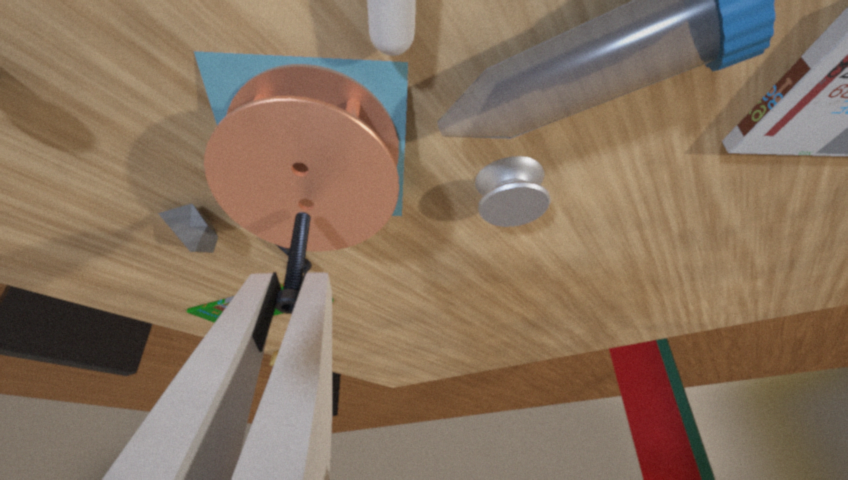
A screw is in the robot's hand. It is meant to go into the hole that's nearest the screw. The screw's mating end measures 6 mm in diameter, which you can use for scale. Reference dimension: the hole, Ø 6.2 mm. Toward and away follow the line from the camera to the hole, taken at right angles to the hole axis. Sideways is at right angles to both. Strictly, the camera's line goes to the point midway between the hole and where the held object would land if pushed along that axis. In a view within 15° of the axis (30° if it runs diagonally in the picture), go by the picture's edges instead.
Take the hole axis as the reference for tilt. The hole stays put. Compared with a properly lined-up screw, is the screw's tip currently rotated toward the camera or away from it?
The tip is rotated 3° toward the camera.
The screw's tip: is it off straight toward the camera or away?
Toward, by 3°.
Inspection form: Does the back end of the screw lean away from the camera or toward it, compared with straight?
The back end leans 3° away from the camera.
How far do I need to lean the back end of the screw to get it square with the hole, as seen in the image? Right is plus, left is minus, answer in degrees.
-3°
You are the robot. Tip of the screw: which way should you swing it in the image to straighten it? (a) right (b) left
a
